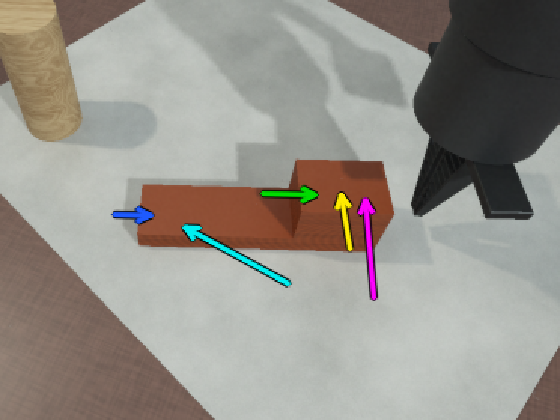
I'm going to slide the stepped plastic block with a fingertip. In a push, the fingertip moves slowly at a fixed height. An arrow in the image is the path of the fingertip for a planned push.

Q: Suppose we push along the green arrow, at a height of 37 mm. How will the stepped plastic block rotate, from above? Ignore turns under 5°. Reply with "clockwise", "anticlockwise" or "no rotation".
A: no rotation
